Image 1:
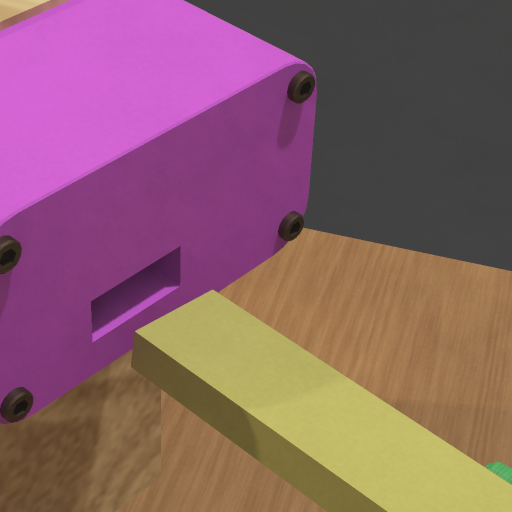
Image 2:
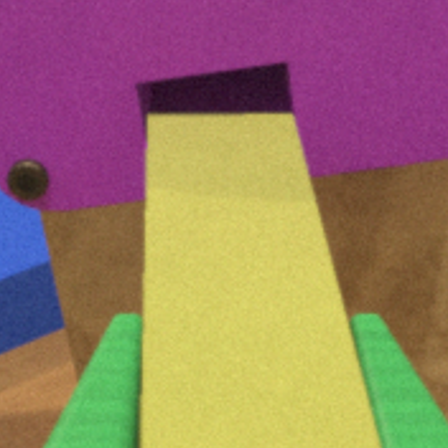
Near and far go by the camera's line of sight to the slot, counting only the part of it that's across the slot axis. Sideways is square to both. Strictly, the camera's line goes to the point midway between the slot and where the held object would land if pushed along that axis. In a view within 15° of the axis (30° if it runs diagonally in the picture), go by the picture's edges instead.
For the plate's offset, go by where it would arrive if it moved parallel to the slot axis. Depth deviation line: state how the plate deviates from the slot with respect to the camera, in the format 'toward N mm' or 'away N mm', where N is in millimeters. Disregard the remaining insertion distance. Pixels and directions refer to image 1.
away 1.6 mm

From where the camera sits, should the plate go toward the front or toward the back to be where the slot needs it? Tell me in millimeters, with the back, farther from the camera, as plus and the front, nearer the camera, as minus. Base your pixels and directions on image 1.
-1.6 mm

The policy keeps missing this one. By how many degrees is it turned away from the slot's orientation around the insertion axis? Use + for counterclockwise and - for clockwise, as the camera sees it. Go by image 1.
-8°

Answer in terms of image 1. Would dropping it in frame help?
No
